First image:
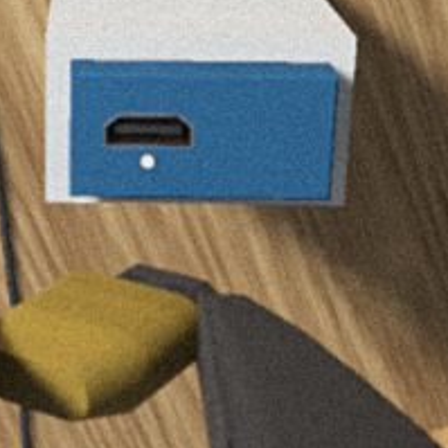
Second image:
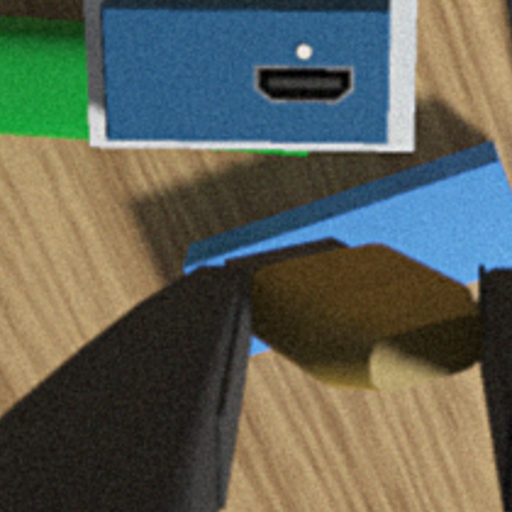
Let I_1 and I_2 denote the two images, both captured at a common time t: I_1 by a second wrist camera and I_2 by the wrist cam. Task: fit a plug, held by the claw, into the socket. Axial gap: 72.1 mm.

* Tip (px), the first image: (172, 287)
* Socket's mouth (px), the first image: (148, 130)
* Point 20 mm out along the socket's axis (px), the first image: (153, 165)
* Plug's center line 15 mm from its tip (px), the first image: (106, 333)
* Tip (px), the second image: (278, 265)
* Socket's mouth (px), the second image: (304, 84)
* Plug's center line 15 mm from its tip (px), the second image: (349, 306)
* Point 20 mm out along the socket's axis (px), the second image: (299, 122)
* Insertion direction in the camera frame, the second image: [0.02, -0.32, 0.95]
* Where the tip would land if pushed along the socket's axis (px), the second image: (302, 88)
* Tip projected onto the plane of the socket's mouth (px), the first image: (150, 126)
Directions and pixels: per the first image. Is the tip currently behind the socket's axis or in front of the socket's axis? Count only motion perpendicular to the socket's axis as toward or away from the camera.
In front
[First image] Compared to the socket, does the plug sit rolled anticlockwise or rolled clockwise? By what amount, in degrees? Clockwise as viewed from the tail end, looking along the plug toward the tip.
0.3° anticlockwise
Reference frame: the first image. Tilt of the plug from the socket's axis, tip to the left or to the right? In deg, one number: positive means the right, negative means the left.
33.0
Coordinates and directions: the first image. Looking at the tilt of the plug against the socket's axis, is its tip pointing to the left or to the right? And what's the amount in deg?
33.0° right
